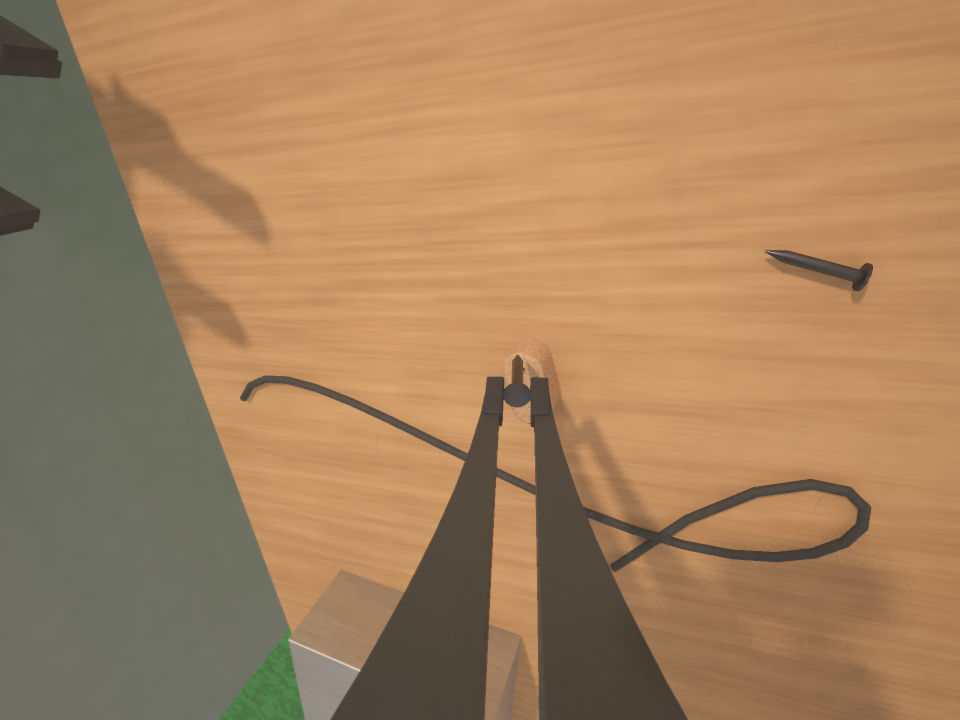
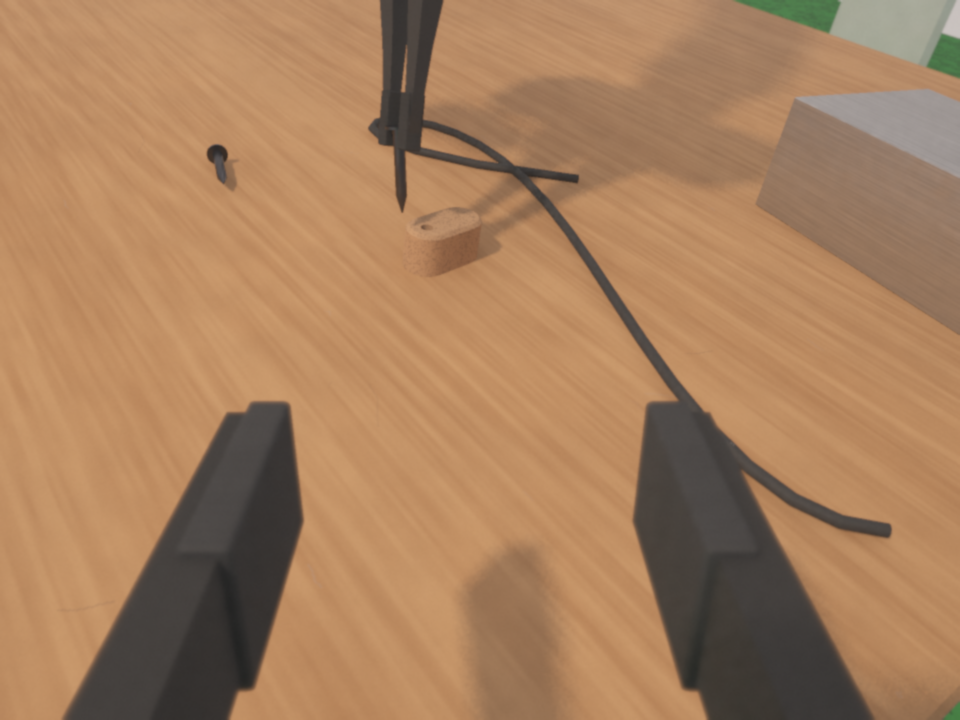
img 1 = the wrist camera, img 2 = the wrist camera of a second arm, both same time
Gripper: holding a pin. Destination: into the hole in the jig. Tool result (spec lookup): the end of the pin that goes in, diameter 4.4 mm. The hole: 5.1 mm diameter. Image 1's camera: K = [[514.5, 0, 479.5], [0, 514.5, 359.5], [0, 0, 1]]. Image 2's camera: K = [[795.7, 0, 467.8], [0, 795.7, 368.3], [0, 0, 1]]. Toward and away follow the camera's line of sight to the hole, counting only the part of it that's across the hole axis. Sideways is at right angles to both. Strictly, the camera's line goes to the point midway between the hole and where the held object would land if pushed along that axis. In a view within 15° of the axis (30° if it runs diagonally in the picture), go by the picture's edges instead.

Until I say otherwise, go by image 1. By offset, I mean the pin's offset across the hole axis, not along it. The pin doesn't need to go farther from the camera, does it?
Yes, it does.
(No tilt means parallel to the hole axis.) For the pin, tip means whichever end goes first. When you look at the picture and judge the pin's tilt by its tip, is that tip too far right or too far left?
The tip is too far left.
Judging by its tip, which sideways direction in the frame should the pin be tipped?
Right
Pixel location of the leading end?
[517, 355]
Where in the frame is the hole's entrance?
[519, 370]
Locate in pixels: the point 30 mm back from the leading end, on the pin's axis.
[517, 392]
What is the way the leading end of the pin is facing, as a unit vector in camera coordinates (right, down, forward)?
[0.07, -0.46, 0.89]
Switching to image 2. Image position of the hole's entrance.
[426, 227]
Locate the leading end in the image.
[402, 213]
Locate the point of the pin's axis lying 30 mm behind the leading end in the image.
[398, 131]
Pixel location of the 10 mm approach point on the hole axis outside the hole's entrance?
[429, 204]
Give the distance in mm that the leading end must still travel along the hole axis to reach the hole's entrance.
7 mm
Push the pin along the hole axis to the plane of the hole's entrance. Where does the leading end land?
[400, 230]
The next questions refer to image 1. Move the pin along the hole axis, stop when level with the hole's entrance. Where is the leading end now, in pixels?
[522, 347]
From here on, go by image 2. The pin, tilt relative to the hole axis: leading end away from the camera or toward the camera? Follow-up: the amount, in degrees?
Toward, 15 degrees
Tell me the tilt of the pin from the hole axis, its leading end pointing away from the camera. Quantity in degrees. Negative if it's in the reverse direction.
-15
